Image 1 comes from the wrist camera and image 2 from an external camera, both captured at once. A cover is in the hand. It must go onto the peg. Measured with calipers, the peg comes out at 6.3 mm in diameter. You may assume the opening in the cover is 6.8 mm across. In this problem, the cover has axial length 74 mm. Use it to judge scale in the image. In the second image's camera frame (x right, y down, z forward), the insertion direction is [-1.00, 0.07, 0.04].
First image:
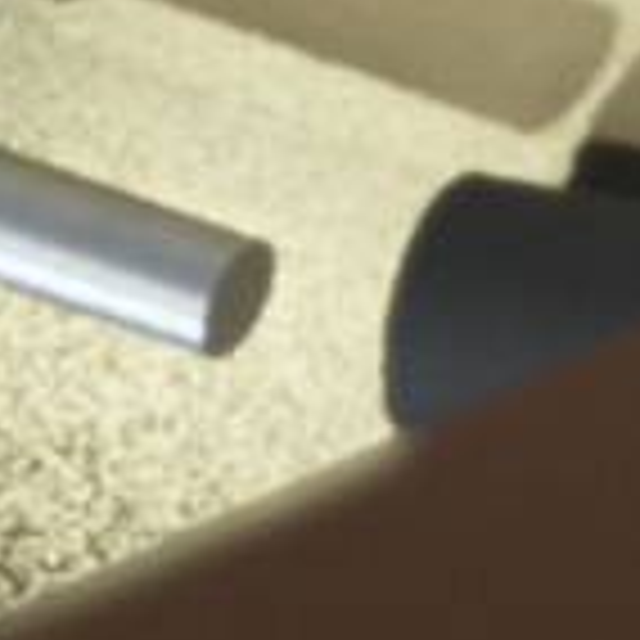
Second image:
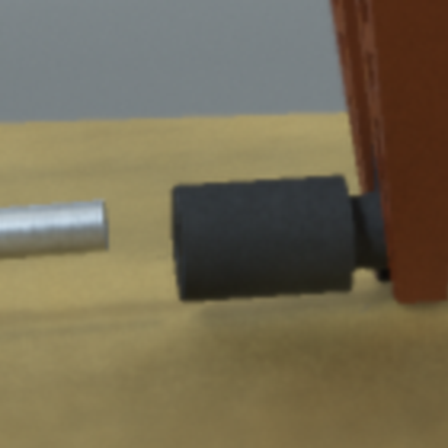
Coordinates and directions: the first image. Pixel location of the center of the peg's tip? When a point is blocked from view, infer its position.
[240, 299]

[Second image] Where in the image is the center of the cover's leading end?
[176, 244]

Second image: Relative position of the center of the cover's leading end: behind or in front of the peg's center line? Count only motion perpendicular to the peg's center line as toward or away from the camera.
Behind

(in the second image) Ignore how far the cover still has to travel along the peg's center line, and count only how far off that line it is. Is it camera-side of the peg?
No.

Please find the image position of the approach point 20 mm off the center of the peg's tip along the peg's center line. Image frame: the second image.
[269, 213]

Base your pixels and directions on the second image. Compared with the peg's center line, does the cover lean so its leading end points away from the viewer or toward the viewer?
Toward

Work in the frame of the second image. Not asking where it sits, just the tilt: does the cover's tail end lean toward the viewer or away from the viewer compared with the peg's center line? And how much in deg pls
9 degrees away

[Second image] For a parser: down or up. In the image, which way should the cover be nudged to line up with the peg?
up

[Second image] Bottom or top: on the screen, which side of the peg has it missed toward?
bottom

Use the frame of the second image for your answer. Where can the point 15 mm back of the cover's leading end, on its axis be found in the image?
[298, 236]

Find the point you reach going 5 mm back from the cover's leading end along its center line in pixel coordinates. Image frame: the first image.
[544, 327]

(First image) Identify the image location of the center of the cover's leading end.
[443, 308]

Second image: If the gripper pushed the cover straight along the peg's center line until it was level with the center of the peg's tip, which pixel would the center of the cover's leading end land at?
[109, 249]

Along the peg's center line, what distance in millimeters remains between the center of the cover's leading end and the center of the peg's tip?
8.3 mm

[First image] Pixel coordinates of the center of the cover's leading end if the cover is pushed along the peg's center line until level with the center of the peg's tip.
[280, 250]

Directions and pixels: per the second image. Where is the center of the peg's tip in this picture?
[106, 225]

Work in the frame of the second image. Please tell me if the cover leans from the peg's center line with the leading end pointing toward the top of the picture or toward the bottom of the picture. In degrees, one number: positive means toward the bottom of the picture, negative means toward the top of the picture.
-1
